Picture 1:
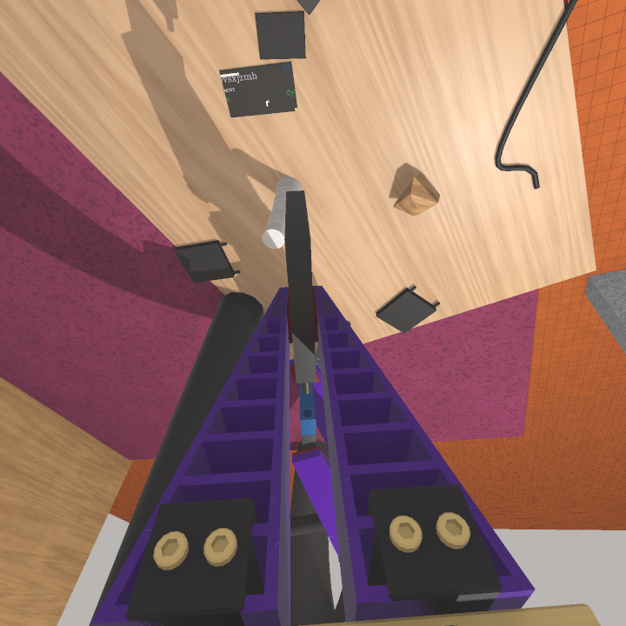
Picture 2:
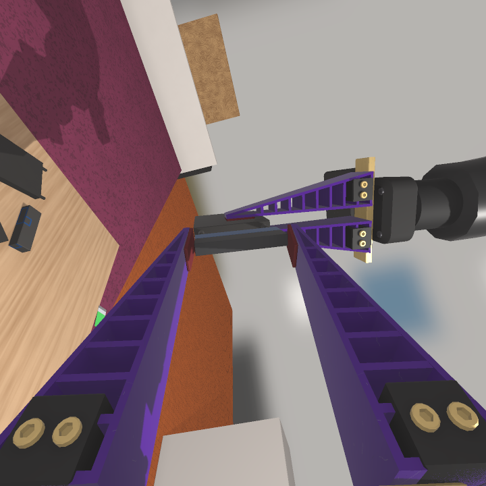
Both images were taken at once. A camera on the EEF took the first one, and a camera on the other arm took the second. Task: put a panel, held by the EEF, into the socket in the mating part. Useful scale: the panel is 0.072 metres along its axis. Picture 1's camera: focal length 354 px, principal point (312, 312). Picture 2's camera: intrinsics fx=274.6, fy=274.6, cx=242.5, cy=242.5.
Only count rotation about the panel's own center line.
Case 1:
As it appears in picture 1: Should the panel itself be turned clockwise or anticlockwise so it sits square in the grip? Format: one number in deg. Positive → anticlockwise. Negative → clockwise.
0
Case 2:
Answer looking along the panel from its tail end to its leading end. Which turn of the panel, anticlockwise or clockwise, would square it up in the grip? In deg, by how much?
0°
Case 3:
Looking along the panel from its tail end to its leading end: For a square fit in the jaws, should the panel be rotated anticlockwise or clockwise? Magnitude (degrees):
0°
